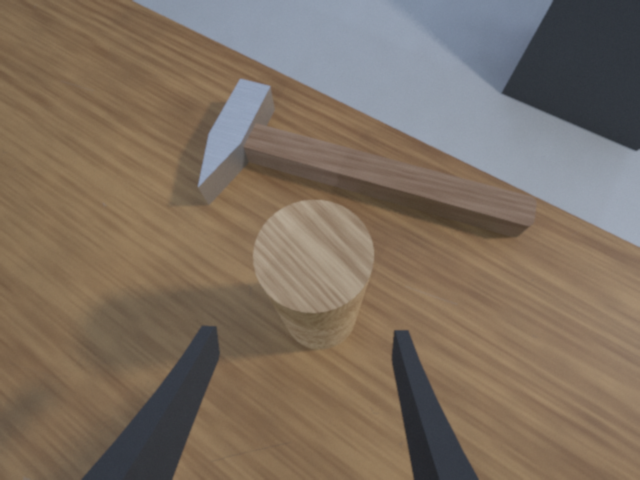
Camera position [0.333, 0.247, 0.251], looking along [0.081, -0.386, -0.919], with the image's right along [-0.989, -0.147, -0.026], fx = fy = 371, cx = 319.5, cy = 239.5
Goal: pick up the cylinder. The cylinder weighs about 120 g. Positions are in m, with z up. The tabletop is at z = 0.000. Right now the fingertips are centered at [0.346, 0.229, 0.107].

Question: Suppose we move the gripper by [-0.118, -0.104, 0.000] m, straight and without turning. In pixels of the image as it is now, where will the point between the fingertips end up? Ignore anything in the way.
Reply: [593, 149]

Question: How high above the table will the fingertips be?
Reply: 0.107 m

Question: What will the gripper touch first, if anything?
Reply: The cylinder

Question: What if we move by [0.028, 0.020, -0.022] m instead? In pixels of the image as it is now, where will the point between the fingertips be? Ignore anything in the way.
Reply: [233, 388]

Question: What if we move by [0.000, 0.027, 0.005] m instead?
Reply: [290, 421]
